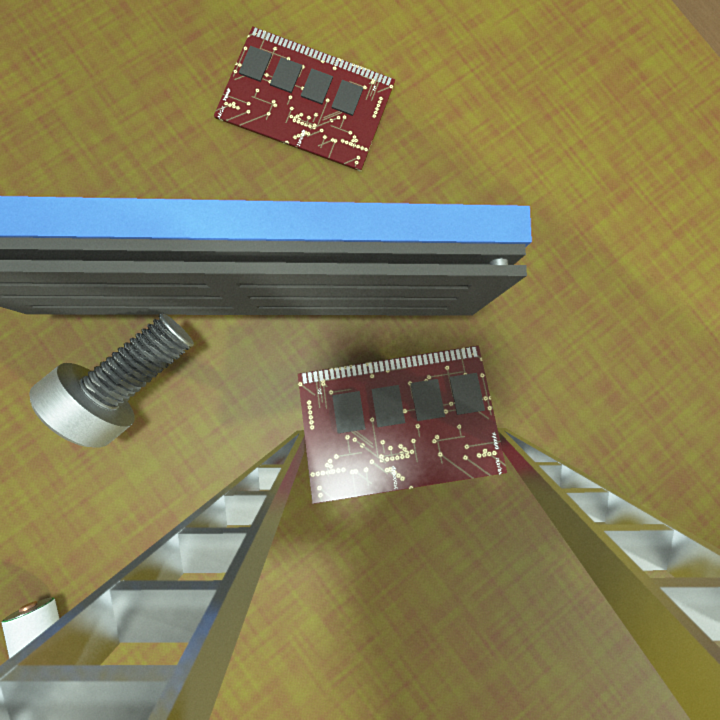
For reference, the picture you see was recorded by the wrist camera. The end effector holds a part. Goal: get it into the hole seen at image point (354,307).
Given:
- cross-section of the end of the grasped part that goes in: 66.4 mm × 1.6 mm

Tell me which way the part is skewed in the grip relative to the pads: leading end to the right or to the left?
left
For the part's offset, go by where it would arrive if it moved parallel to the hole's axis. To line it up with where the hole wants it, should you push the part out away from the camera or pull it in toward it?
Pull in
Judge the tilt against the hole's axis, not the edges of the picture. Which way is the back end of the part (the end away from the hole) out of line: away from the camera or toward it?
Toward it
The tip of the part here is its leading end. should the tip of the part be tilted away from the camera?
no
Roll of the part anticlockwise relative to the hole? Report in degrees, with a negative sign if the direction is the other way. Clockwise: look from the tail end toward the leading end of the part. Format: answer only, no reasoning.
4
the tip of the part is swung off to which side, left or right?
left
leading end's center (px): [388, 359]
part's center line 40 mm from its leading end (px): [407, 472]
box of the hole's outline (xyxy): [259, 306, 446, 308]
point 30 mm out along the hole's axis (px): [354, 391]
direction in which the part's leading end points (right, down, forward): [-0.15, -0.97, 0.21]
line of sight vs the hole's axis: 75 degrees
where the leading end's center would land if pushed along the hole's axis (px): [387, 310]
